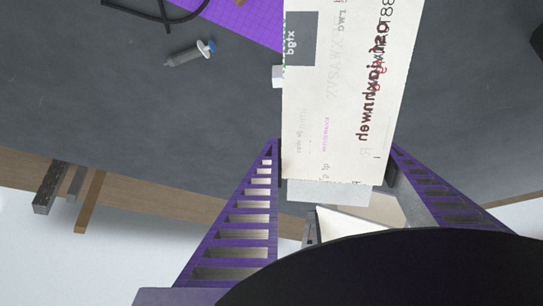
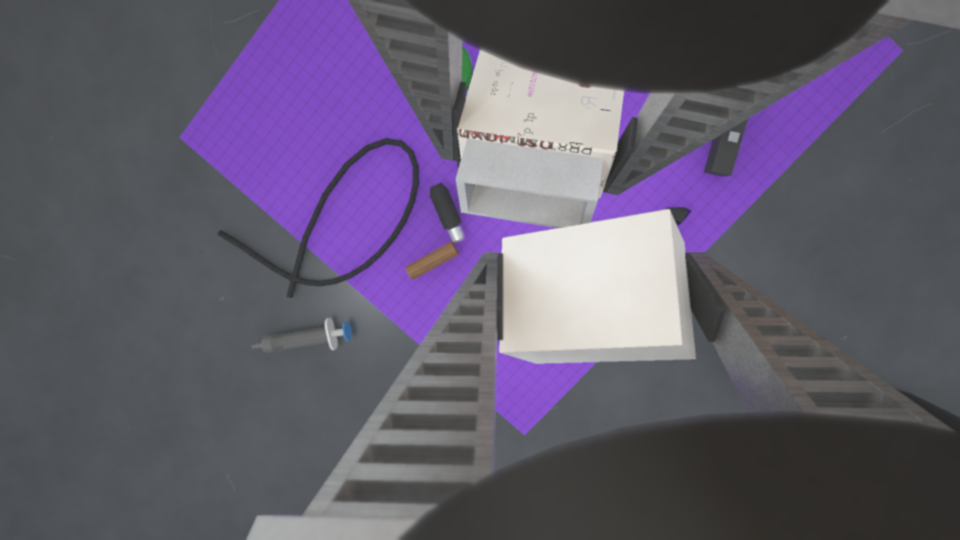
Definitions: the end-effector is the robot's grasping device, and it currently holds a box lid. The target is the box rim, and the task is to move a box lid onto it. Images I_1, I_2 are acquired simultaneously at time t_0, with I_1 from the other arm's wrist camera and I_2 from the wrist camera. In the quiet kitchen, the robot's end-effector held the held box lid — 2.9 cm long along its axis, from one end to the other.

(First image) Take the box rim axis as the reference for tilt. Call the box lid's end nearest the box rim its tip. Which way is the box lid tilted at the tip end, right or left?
Left
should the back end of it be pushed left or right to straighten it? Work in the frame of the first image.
left
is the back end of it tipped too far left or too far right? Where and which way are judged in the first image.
right
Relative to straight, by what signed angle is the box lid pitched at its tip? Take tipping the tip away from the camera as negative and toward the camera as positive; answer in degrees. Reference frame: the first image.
+8°
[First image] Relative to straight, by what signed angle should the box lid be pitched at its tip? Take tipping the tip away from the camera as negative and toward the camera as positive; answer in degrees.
-8°
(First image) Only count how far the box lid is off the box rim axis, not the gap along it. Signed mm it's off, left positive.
-17.7 mm
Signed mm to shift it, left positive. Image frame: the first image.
17.7 mm
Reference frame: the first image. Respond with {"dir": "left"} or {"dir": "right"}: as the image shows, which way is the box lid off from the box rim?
{"dir": "right"}
